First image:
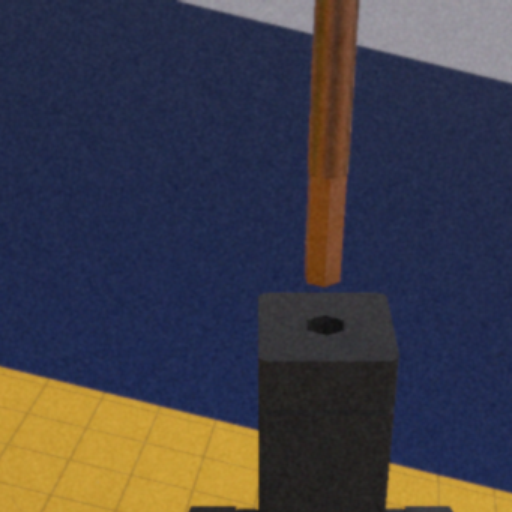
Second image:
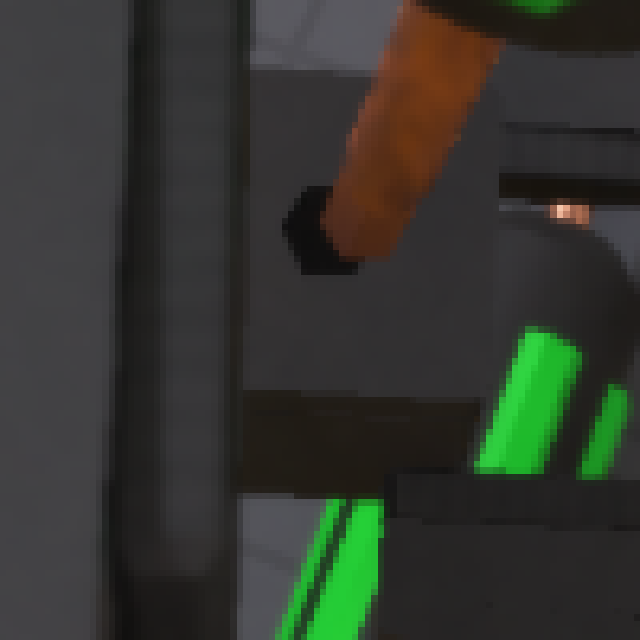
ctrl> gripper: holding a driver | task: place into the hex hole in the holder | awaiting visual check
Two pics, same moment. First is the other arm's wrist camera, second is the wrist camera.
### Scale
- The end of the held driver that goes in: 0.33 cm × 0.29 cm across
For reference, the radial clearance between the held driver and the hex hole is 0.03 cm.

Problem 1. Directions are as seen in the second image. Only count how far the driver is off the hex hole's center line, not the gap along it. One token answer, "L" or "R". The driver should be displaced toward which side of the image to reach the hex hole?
L
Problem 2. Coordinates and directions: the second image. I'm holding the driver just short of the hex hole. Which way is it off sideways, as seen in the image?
Right.
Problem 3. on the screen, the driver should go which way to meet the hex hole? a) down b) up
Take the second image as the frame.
b
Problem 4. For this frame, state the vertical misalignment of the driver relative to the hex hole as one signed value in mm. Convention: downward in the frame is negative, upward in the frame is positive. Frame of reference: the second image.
-1 mm
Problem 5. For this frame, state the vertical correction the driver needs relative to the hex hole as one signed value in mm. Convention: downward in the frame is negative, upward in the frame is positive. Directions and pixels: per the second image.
+1 mm
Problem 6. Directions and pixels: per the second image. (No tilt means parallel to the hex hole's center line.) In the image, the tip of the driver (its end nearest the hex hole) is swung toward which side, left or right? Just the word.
left
